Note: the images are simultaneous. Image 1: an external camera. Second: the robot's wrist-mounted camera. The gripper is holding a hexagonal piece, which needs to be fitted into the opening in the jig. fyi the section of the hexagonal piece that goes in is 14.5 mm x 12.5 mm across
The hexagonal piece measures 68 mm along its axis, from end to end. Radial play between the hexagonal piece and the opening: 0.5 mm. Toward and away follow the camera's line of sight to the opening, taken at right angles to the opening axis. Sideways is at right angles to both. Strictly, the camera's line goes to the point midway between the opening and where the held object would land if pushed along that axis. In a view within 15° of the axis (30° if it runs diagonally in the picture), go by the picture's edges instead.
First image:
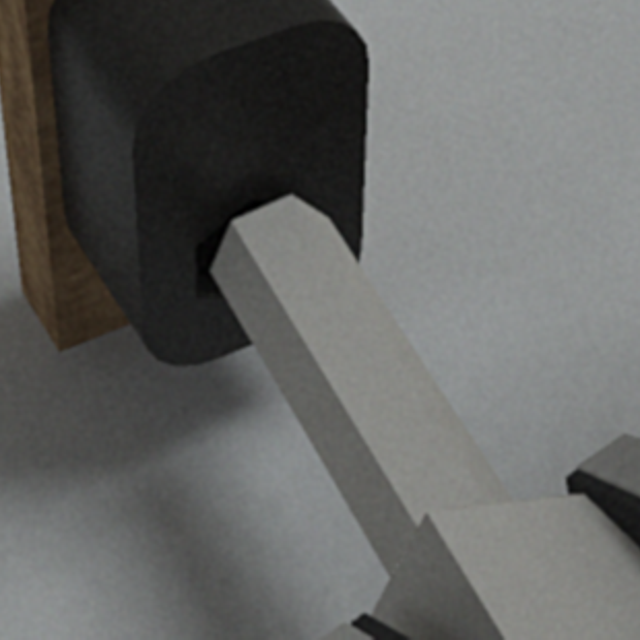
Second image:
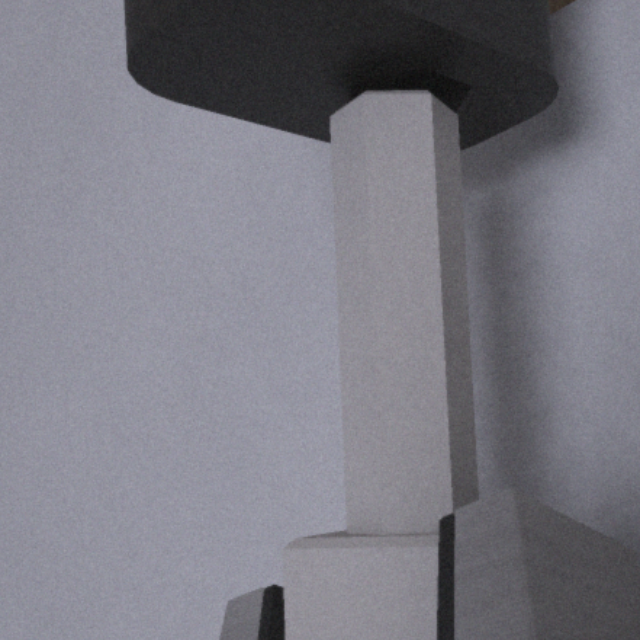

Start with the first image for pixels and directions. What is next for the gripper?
Tilt the hexagonal piece's back end 4 degrees right, pivoting on its tip. Roll it 21 degrees counterclockwise, as seen from its back end. Move the hexagonal piece 2.0 mm left and 2.6 mm to the far side. Then slide it straight in.
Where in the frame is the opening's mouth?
(252, 250)
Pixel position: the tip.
(267, 240)
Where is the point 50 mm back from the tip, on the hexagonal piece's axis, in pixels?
(486, 594)
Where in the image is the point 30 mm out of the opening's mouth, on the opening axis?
(390, 439)
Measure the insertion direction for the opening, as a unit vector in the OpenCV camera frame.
[-0.44, -0.60, 0.67]
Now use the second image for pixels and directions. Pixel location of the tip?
(394, 110)
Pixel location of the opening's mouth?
(408, 102)
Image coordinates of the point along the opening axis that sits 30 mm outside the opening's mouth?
(433, 356)
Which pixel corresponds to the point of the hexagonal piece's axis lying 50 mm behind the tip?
(415, 560)
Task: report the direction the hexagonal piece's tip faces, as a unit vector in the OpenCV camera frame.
[-0.05, -0.99, 0.10]
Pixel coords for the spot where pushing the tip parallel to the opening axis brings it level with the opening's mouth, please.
(392, 93)
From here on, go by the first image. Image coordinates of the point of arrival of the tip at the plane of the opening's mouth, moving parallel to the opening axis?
(258, 228)
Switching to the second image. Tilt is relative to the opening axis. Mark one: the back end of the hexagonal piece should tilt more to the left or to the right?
right
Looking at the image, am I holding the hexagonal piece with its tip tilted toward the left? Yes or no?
No
